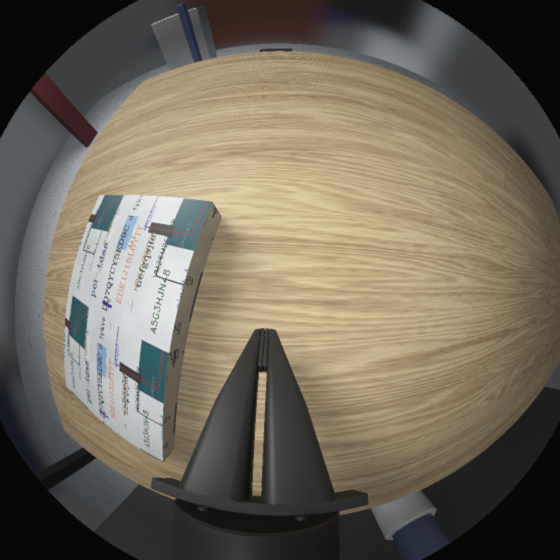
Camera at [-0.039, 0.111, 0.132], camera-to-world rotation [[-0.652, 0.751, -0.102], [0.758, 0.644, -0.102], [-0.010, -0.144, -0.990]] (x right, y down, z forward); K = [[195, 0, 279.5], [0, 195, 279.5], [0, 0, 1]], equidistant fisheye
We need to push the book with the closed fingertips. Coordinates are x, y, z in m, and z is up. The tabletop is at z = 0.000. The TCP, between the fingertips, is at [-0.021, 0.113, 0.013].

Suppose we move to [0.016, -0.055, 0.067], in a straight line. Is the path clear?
Yes

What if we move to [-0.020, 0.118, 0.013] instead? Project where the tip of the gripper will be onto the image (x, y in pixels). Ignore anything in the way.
[270, 338]

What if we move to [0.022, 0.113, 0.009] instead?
[224, 377]
